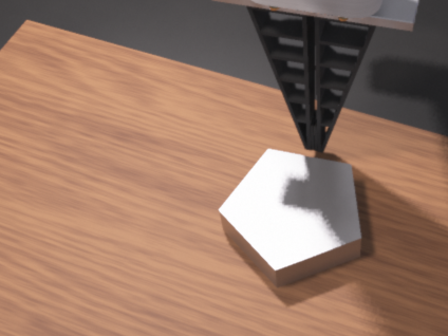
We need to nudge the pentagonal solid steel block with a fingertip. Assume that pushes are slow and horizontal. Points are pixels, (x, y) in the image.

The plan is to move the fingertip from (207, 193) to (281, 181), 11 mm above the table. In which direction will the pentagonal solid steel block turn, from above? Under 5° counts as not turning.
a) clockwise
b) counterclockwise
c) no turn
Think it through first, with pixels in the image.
In the image, it goes mostly right.
The center of mass is at (295, 214).
The push's line passes above the center of mass.
Pushing right, above the center of mass, turns it clockwise.
Answer: a
